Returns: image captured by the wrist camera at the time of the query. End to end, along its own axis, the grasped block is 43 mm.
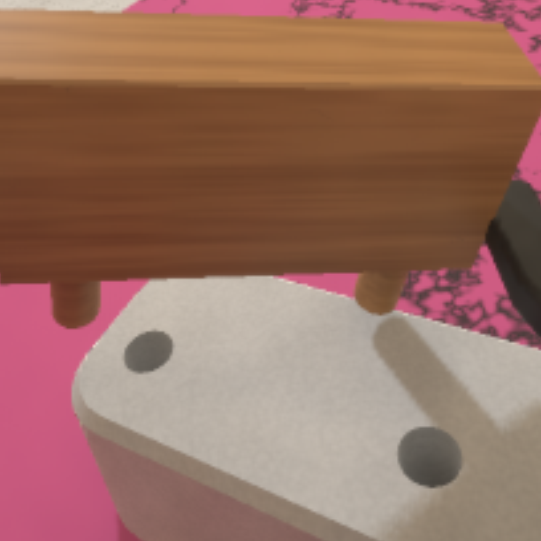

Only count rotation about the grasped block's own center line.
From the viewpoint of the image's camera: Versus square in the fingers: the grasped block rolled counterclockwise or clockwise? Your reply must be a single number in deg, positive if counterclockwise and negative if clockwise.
+7
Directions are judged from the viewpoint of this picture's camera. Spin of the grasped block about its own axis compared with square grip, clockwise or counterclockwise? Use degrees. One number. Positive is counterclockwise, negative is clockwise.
+7
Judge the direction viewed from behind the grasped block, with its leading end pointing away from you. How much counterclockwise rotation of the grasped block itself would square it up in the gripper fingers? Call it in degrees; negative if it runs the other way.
-7
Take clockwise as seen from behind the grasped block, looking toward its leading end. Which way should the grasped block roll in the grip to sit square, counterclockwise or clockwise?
clockwise
